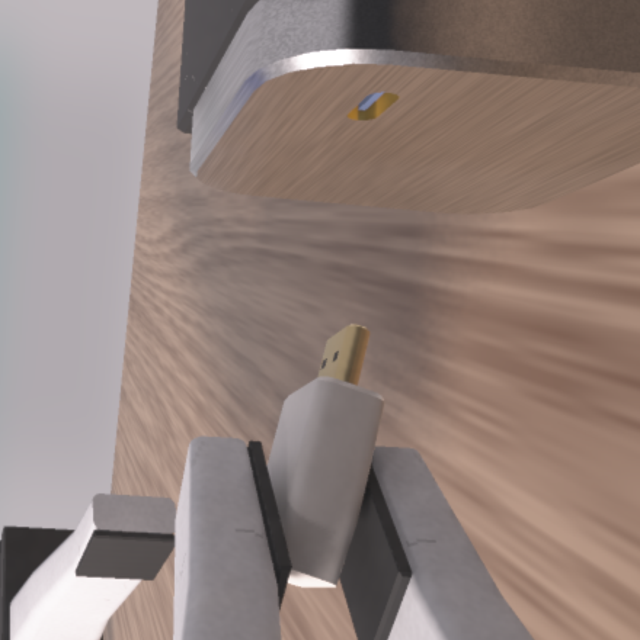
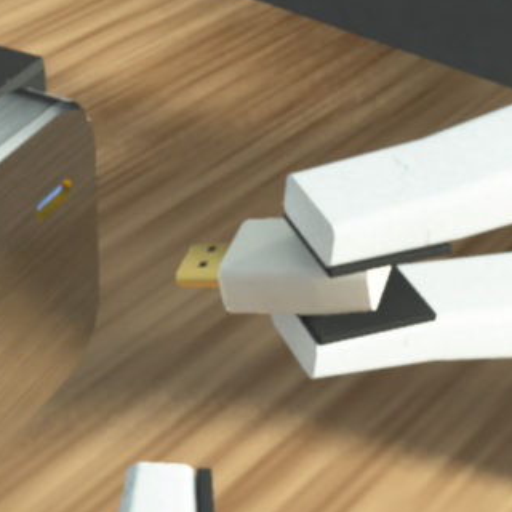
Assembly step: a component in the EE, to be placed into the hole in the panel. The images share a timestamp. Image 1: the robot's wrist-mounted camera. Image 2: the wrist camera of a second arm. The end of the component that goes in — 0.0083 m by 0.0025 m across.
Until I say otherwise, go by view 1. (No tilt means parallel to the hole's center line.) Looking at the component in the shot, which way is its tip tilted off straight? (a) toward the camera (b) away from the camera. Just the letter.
b

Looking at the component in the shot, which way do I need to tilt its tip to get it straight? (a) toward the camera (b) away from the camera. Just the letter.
a

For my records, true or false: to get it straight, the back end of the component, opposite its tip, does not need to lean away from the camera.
False

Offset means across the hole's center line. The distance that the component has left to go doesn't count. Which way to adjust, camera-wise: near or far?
Near.

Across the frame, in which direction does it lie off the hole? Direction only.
left

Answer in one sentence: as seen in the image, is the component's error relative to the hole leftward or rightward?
Its error is leftward.

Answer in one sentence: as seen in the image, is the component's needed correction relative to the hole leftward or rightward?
Its needed correction is rightward.

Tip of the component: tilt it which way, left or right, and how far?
11° to the left

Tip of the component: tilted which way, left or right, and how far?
11° to the right

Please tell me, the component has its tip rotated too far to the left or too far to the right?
Too far to the right.
